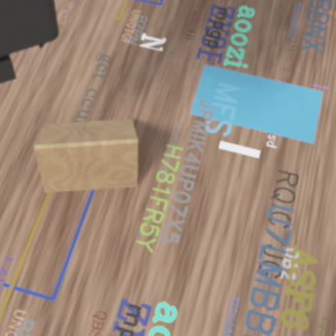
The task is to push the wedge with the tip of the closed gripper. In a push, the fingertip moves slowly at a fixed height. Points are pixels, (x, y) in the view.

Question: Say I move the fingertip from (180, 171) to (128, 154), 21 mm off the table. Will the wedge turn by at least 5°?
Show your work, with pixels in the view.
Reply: In the view, it goes mostly left.
The center of mass is at (88, 150). Projected to the push's height, it's at (87, 143).
The push's line passes through the center of mass.
Pushing left, through the center of mass, slides it with almost no turn.
Answer: No
